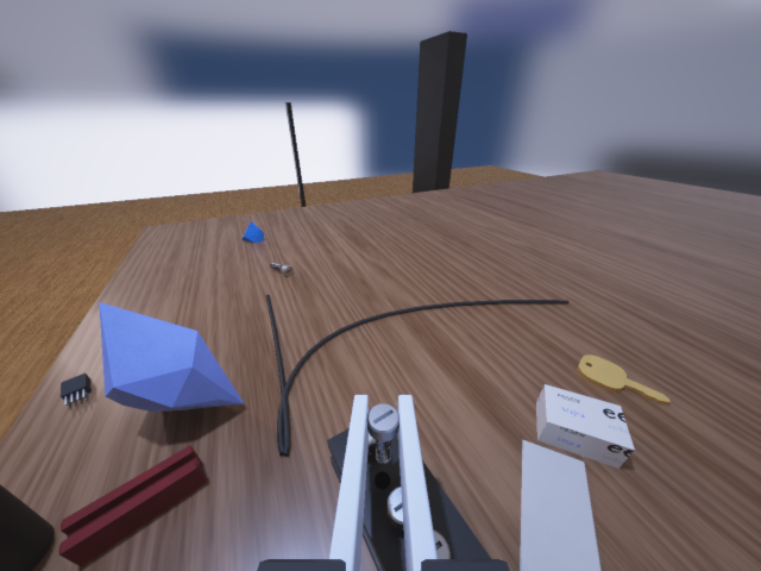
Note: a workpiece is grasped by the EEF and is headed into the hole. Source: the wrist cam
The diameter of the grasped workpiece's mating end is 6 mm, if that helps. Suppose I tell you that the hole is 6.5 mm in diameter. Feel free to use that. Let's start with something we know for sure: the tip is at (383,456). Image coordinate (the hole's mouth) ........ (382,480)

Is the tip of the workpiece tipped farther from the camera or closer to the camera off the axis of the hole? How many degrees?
0°
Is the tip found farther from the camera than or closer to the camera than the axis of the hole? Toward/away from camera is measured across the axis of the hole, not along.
farther
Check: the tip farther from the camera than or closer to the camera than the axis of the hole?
farther
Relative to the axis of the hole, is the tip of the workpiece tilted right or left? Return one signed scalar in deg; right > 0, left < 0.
0
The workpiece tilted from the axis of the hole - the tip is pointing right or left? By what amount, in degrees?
0°
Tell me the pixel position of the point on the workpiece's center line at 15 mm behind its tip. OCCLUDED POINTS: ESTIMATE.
(383,434)
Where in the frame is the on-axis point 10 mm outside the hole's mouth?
(382,467)
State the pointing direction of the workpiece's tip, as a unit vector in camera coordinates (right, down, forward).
[0.00, 0.84, 0.54]
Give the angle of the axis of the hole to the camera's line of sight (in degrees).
24
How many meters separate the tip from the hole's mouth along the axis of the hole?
0.010 m
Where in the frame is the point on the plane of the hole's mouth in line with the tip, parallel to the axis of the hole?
(383,469)
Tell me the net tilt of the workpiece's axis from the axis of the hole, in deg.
0
